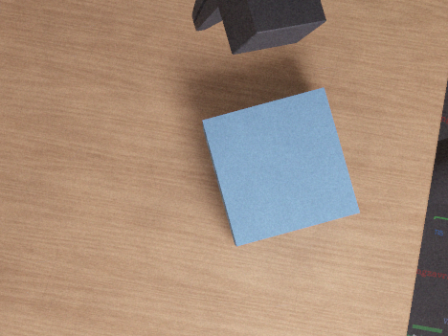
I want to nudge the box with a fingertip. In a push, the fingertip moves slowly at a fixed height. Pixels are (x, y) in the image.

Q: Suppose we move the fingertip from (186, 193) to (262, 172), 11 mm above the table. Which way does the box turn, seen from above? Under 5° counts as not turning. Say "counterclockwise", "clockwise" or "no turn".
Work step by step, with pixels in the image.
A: In the image, it goes mostly right.
The center of mass is at (277, 168).
The push's line passes through the center of mass.
Pushing right, through the center of mass, slides it with almost no turn.
Answer: no turn
